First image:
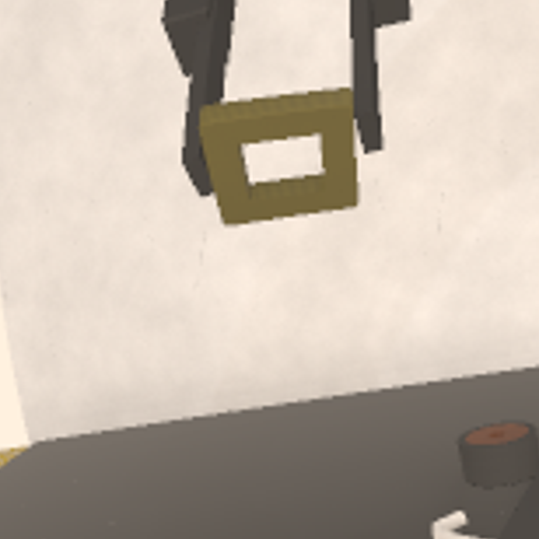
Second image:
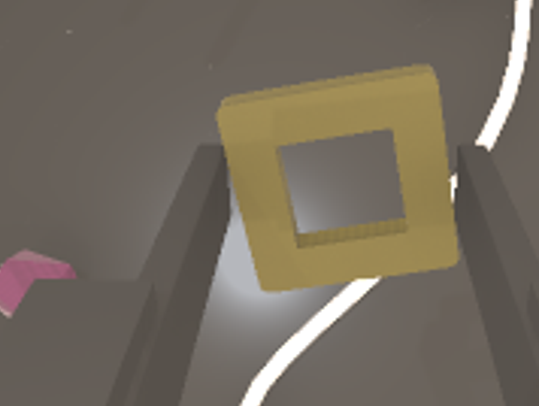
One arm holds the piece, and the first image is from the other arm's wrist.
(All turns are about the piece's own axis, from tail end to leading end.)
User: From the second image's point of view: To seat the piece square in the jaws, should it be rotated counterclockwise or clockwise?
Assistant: Clockwise

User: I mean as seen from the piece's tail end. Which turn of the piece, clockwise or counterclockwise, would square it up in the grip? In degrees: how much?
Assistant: Clockwise, 10 deg
